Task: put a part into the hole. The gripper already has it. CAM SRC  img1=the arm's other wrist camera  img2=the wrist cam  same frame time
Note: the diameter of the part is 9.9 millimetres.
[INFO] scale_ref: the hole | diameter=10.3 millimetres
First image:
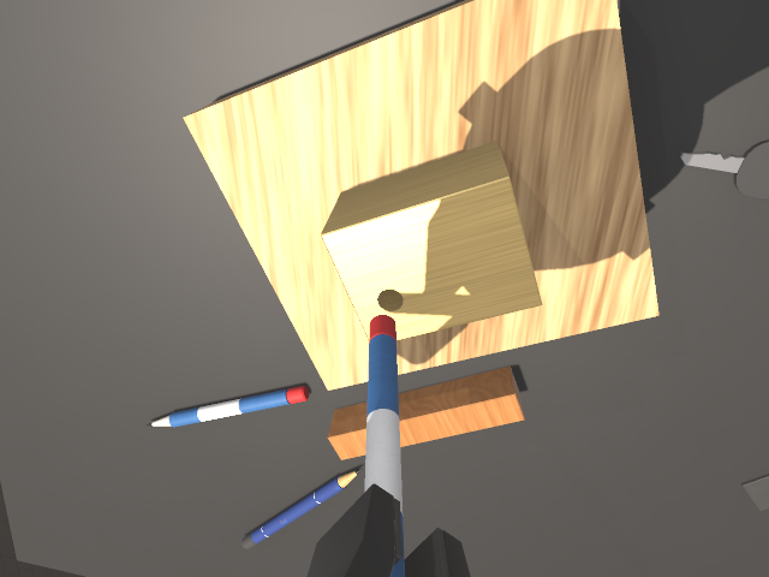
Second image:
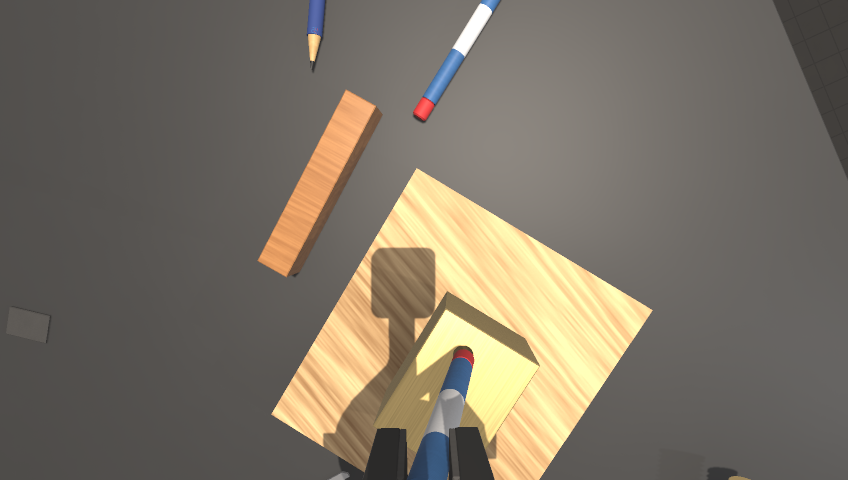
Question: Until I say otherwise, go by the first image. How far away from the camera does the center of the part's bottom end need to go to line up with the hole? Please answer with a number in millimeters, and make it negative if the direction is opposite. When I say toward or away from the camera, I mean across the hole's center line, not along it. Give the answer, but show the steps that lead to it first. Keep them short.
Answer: The first image: leading end at (382, 323), hole at (390, 300)
The second image: leading end at (463, 359), hole at (463, 355)
Let g be the gap along the axis, d the offset away from the first image's camera, and s the offset to the right in the first image
s ≈ -1.4 mm
In the first image it looks 9.1 mm out along the axis: 0.53 g + 0.85 d + 0.01 s = 9.1
In the second image it looks 1.6 mm out along the axis: 0.31 g - 0.84 d + 0.44 s = 1.6
Solving: g = 13.5 mm, d = 2.3 mm
So: -2.3

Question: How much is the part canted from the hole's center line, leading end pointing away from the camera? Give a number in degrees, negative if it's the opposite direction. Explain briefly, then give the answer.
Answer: If it were straight, the part would be seen about 35° from end-on
It's seen about 38° from end-on
Its rear end leans 38 - 35 = 3° away from the camera, so its leading end points toward the camera
So: -3

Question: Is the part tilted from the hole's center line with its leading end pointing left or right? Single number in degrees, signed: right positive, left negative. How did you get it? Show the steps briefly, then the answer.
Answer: Leading end at (382, 323)
50 mm back along its center line: (383, 427)
If it were straight, that would be at (366, 418)
The difference has a component of 17.8 px right
At about 3.37 px/mm, that's 17.8 / 3.37 = 5.3 mm
Its rear end leans asin(5.3 / 50) = 6° that way, so its leading end points left
So: -6
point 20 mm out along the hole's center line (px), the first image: (385, 328)
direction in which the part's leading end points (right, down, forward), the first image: [0.00, -0.56, 0.83]
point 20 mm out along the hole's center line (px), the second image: (464, 369)
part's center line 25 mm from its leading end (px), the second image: (457, 379)
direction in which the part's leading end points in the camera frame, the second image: [0.19, -0.07, 0.98]
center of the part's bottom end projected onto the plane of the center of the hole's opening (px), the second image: (463, 350)
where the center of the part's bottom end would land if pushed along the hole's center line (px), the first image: (386, 304)

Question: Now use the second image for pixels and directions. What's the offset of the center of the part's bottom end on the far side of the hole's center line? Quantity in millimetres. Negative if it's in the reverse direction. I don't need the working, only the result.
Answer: -2.8

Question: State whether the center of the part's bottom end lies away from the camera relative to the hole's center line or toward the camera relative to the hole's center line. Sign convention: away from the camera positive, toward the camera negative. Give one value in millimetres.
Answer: -2.8

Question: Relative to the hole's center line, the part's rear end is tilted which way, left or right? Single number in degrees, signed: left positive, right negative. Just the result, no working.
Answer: +7
